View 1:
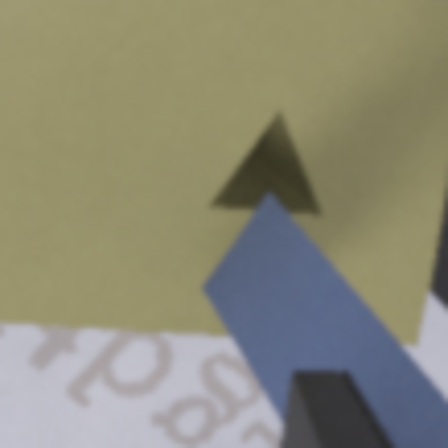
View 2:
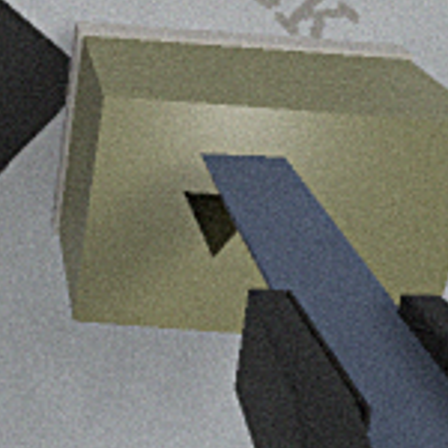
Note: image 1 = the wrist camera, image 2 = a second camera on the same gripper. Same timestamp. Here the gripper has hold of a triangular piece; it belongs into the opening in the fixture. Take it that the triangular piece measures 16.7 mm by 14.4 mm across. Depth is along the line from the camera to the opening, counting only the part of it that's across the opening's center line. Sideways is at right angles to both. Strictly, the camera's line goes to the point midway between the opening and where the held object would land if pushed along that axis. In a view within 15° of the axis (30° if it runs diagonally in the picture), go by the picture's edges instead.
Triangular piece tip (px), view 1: [261, 256]
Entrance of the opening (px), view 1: [270, 177]
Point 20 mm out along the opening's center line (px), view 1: [309, 216]
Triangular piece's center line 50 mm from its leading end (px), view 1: [371, 405]
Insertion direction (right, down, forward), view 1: [0.02, -0.25, 0.97]
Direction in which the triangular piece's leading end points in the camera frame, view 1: [0.01, -0.27, 0.96]
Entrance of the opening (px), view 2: [221, 216]
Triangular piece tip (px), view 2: [238, 177]
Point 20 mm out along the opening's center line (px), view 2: [244, 263]
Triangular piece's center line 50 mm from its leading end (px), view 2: [316, 304]
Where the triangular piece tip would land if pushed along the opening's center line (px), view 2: [234, 169]
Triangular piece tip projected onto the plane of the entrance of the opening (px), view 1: [254, 248]
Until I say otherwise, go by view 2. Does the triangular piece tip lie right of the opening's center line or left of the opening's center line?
Right
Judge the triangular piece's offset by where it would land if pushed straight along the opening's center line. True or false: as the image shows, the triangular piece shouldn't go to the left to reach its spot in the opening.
False
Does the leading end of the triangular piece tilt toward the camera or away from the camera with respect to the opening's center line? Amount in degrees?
Away, 1 degree
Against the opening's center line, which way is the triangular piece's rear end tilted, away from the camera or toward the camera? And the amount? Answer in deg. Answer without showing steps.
Toward, 1 degree
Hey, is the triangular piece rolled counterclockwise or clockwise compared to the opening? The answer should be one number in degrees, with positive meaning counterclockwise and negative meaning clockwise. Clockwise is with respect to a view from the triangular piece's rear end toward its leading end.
2
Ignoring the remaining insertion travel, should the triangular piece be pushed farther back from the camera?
Yes.
